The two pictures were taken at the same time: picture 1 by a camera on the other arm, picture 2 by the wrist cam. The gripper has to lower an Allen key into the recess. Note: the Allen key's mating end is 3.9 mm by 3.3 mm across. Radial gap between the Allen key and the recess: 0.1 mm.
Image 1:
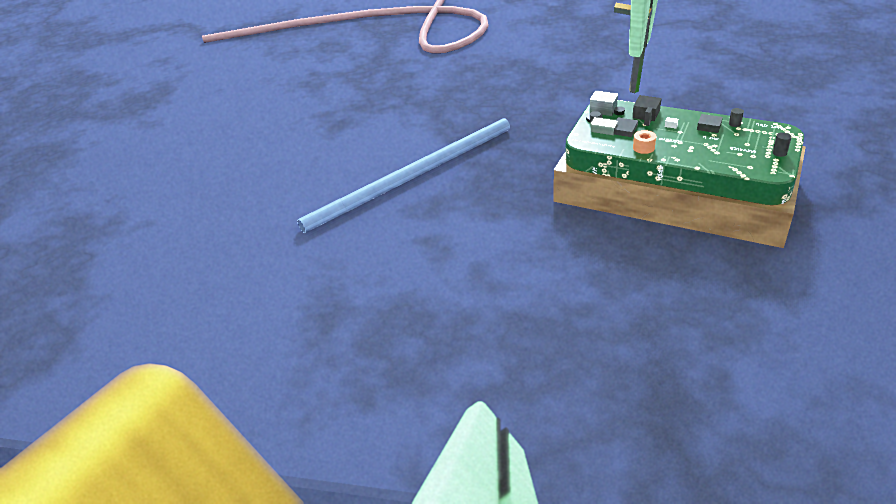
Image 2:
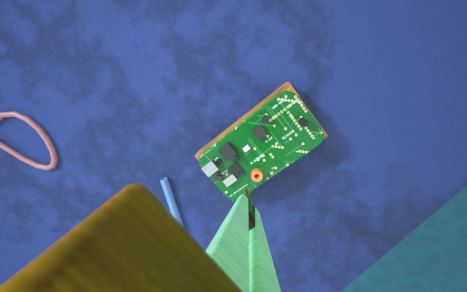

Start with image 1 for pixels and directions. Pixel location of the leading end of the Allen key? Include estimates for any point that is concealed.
(633, 91)

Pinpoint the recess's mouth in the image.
(645, 135)

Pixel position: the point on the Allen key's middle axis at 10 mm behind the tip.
(637, 67)

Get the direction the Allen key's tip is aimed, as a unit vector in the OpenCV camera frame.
[0.05, 0.72, 0.69]

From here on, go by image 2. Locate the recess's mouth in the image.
(256, 176)

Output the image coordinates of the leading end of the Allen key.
(247, 190)

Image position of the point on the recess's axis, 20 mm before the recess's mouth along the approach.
(257, 188)

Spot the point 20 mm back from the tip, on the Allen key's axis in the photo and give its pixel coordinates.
(249, 205)

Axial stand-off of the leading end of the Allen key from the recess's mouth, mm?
17.8 mm

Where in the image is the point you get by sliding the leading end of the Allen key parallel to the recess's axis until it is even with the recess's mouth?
(248, 179)

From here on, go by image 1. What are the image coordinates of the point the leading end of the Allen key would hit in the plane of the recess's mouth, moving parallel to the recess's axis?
(629, 131)

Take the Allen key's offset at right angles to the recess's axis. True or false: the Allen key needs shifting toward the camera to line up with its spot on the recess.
True

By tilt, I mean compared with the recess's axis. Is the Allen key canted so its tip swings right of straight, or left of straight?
Left

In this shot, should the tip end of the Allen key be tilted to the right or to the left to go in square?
It should be tilted to the right.

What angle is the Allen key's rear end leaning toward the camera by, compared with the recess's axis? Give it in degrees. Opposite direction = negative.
3.6

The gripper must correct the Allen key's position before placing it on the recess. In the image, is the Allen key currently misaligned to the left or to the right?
To the left

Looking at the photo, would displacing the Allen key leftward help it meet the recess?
No

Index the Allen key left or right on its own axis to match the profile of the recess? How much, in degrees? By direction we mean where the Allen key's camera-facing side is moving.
Can't tell exactly from this view: probably between 3.0 deg left and 43.0 deg right. I'd look again from closer, or from another side.
